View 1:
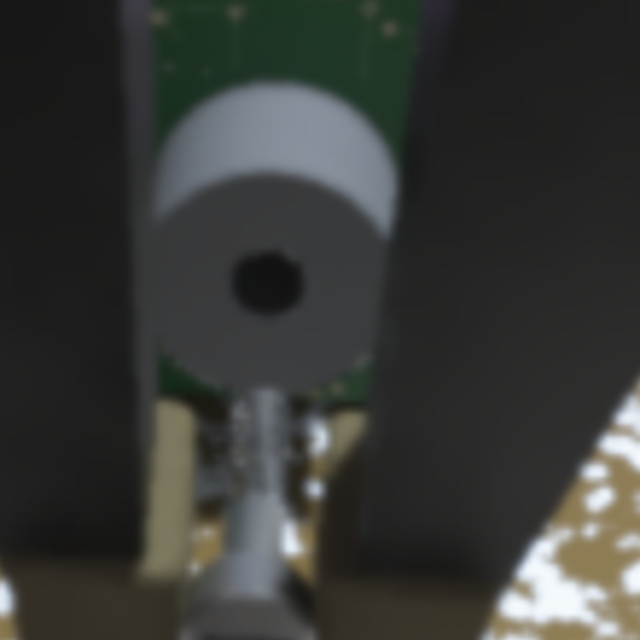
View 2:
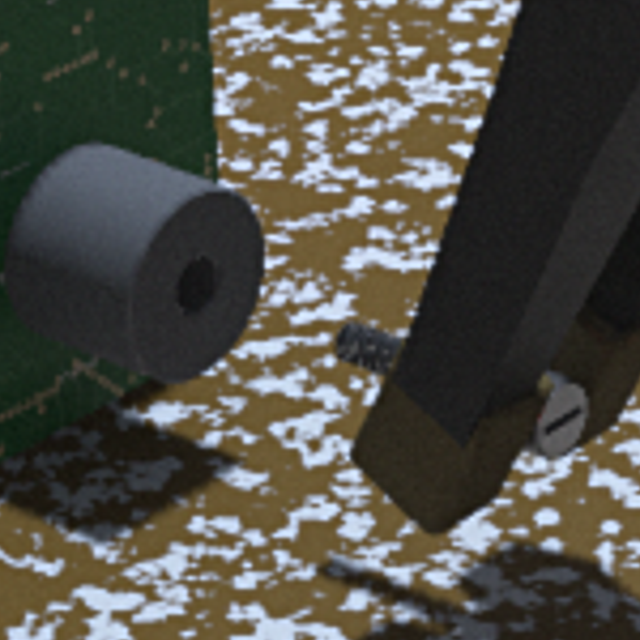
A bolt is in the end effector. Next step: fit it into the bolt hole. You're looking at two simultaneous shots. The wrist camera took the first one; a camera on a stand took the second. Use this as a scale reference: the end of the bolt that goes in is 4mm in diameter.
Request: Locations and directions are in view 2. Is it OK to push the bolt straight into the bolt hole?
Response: Yes. It's lined up and straight, so guide it straight in.
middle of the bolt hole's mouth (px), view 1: (268, 286)
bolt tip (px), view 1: (261, 414)
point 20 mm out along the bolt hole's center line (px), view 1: (260, 426)
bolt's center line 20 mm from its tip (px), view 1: (250, 588)
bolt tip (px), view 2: (347, 340)
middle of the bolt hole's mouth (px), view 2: (199, 286)
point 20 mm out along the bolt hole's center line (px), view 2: (359, 345)
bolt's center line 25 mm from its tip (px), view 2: (559, 419)
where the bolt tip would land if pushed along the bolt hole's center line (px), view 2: (199, 285)
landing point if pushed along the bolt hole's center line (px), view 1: (269, 285)

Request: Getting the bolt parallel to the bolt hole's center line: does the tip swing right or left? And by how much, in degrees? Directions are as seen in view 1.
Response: 0°

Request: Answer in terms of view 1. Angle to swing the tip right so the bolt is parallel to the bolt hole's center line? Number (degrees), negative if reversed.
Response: 0
